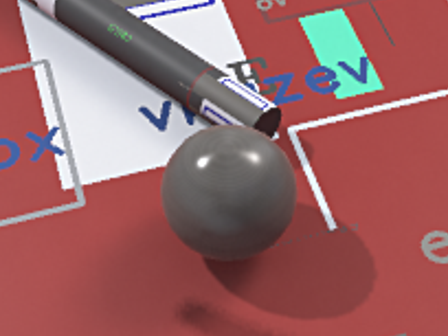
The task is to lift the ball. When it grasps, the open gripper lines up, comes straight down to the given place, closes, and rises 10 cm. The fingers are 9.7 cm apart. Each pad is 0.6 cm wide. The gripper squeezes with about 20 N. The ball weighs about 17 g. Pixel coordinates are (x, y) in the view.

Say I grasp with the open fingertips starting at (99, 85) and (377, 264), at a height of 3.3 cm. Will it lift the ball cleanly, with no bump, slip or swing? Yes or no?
No
